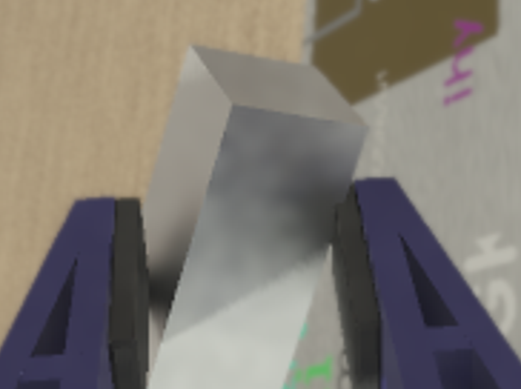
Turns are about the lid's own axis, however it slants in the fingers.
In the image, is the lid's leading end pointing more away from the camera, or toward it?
away
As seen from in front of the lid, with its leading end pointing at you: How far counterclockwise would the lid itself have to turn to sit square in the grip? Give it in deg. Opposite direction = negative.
-20.0
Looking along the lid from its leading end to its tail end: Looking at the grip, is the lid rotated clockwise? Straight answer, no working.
no
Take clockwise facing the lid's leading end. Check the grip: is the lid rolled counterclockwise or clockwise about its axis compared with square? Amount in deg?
20.0° counterclockwise
